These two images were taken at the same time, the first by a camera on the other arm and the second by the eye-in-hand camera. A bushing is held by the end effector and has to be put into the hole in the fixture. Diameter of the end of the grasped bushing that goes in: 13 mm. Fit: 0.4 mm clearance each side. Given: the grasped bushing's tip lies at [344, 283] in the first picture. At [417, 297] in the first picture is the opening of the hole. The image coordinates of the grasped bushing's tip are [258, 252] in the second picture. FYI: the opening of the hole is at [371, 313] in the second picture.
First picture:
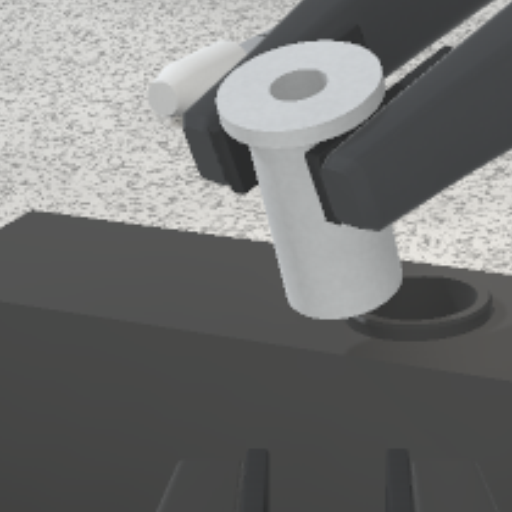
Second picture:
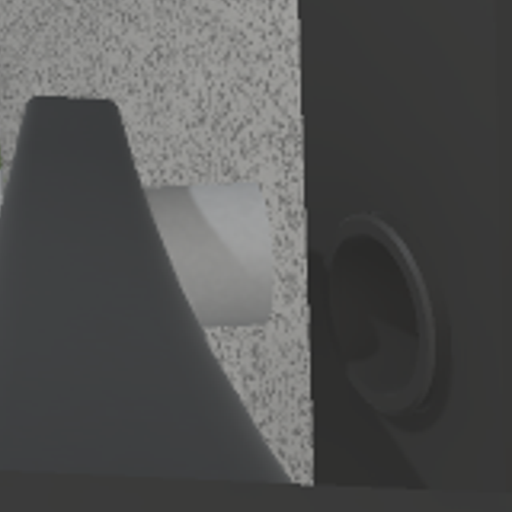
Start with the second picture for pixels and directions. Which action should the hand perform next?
Tilt the bushing's tail end 6° toward the bottom of the picture and 15° nearer to the camera, pivoting on its tip. Move the bushing 6.7 mm toward the bottom of the picture and 9.0 mm nearer to the camera. Then guide it straight in.

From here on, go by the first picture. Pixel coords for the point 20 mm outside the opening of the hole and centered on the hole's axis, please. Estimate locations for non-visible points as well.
[410, 127]

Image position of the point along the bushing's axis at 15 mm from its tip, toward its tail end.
[318, 169]

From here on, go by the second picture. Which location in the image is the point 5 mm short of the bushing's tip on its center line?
[204, 255]

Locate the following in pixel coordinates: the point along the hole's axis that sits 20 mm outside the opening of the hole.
[155, 348]

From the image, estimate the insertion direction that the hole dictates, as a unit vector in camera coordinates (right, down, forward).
[0.95, -0.07, 0.31]

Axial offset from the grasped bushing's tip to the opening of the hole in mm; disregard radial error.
5.1 mm

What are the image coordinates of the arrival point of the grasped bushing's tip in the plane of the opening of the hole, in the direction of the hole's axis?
[306, 246]

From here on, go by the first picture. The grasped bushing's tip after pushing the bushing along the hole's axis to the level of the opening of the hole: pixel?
[346, 326]
